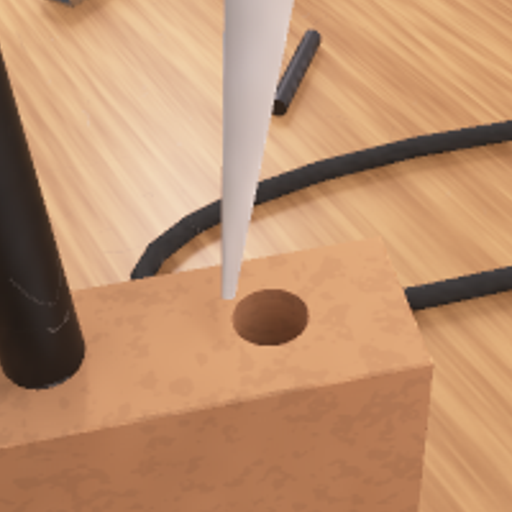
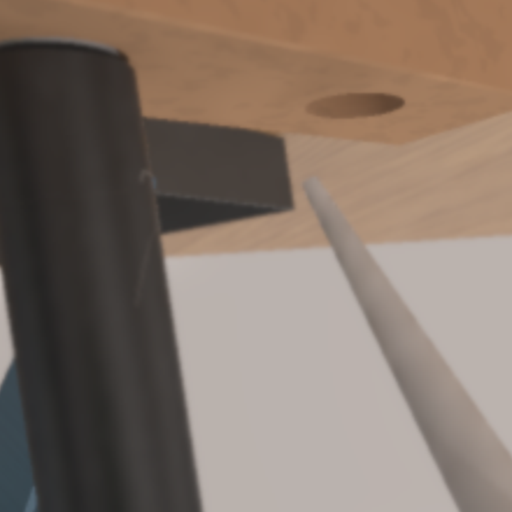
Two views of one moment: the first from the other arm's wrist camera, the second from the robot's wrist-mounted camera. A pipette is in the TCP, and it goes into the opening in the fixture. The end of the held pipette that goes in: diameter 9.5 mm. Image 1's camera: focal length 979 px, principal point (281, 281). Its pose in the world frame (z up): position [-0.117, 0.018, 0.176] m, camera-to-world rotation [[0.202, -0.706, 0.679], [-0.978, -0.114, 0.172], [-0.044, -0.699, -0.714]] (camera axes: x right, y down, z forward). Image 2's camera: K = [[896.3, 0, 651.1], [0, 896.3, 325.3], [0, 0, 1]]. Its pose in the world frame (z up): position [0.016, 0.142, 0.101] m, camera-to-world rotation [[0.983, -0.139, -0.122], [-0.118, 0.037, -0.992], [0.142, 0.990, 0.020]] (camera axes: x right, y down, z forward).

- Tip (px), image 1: (227, 296)
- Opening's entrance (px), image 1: (270, 316)
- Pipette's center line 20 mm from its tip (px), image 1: (242, 155)
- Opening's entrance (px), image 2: (355, 106)
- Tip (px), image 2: (309, 180)
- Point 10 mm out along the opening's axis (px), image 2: (368, 193)
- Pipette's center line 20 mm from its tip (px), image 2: (401, 338)
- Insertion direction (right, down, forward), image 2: [-0.14, -0.99, -0.02]
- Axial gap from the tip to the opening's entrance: 0.8 cm
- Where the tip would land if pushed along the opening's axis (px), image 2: (297, 105)
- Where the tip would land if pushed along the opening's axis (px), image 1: (232, 337)
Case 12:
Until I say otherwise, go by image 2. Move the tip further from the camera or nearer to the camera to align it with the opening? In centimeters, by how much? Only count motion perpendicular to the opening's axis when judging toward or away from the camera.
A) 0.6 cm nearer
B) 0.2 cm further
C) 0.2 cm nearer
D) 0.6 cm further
B
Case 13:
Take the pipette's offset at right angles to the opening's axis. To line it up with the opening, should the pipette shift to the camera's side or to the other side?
the other side
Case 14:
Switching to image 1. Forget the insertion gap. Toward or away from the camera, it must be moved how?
Away from the camera
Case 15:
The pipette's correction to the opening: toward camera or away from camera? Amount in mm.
Away from camera, 3 mm.
